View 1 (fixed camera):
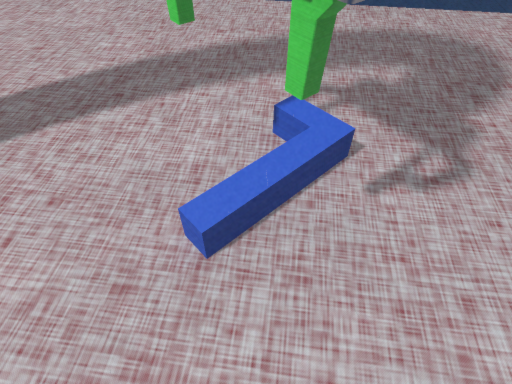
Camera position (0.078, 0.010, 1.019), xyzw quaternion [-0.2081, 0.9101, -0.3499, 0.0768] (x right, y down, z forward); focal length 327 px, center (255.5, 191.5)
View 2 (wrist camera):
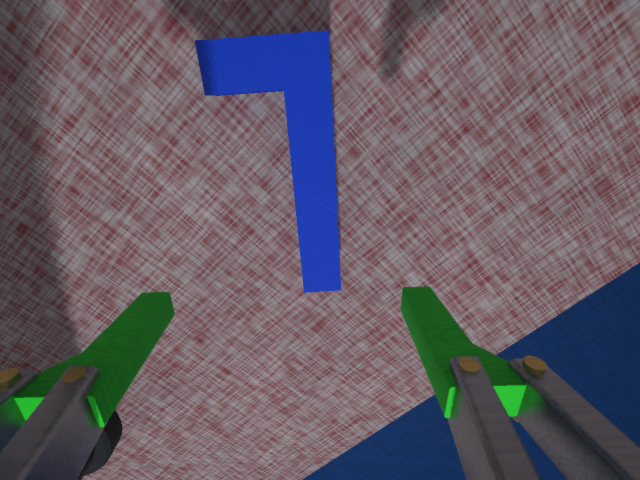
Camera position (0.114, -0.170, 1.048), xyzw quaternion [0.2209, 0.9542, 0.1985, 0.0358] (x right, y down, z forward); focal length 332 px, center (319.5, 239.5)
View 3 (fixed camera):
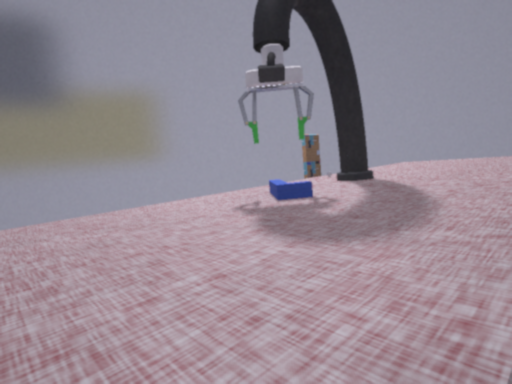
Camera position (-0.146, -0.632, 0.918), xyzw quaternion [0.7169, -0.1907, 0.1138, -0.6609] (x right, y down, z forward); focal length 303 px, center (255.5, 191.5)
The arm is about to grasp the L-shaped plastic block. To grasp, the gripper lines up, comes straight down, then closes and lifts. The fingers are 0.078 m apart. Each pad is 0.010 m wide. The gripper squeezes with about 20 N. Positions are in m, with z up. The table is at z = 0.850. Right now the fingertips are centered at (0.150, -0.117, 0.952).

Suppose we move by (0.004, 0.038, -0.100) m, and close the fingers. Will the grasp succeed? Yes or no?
Yes

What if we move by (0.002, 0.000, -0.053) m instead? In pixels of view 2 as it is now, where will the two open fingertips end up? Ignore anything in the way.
(211, 243) and (370, 240)

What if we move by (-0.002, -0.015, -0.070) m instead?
(210, 202) and (361, 200)

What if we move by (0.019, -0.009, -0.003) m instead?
(113, 299) and (337, 295)

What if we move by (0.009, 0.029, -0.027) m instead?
(217, 326) and (390, 322)

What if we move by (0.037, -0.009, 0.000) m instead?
(68, 324) and (293, 320)

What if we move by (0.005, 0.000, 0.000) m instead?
(160, 309) and (387, 304)

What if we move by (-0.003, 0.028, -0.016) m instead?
(235, 330) and (423, 326)

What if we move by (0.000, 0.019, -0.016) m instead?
(215, 316) and (407, 312)
